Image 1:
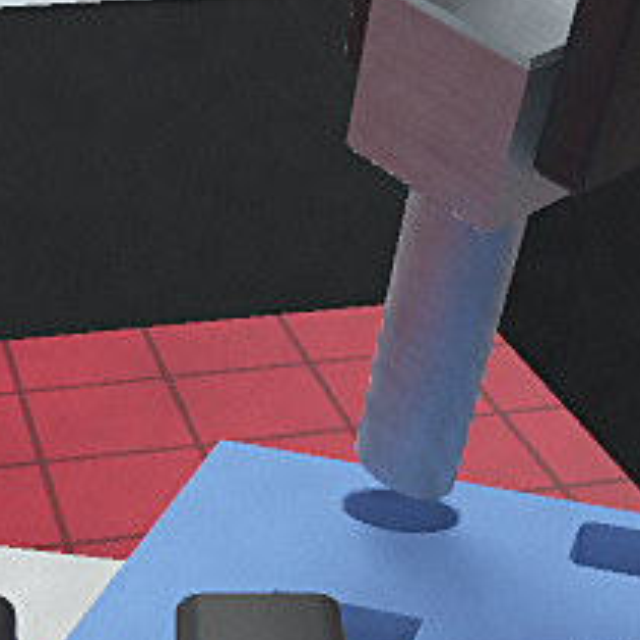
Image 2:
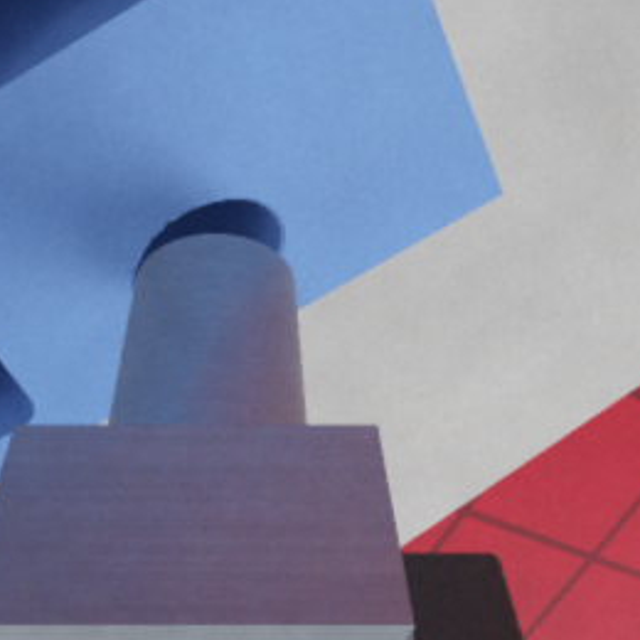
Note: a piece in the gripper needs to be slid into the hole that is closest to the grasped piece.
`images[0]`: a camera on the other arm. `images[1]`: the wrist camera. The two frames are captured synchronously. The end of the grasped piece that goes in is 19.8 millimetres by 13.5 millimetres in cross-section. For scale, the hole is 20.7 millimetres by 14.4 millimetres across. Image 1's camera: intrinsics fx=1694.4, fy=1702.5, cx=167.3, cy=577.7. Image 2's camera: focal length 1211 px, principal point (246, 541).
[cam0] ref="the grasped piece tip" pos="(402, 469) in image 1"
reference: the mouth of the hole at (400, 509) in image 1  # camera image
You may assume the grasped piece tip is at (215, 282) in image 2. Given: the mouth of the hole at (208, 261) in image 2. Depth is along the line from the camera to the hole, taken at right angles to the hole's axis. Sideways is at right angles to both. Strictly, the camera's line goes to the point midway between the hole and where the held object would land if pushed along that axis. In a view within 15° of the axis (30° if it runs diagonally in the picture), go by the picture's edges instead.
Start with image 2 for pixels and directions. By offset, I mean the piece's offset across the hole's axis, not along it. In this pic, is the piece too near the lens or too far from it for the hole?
Too near
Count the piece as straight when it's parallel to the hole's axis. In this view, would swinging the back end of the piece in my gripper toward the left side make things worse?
Yes
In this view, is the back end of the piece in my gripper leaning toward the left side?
Yes
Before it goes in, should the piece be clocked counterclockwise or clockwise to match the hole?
counterclockwise
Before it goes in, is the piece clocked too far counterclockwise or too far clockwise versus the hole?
clockwise
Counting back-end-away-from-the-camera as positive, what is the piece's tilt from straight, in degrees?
-9.1 degrees
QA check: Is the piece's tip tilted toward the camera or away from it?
The tip is tilted 9.1° away from the camera.
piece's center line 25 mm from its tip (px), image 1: (431, 353)
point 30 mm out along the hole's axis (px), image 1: (412, 351)
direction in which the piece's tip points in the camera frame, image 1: [-0.09, 0.70, 0.71]
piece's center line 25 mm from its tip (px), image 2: (210, 374)
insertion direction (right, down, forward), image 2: [-0.23, -0.61, 0.76]
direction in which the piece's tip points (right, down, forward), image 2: [0.00, -0.57, 0.82]
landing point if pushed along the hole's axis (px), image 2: (201, 252)
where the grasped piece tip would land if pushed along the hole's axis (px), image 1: (399, 513)
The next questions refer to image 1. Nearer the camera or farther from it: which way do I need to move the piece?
Farther from it.
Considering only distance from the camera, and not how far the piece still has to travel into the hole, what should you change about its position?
Move it farther from the camera
